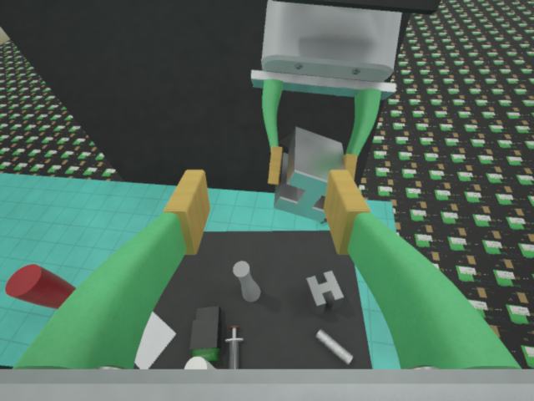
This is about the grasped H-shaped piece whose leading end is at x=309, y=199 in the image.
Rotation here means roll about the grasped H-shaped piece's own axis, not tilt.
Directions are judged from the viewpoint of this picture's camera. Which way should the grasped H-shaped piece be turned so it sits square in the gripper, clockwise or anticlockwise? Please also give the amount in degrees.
Anticlockwise, 16 deg
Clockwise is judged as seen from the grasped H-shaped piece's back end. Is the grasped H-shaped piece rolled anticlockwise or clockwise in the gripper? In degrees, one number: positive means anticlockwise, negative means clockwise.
16
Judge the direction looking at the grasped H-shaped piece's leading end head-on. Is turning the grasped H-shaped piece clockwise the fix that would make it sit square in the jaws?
No
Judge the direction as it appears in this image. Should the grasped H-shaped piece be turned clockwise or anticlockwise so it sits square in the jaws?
Anticlockwise
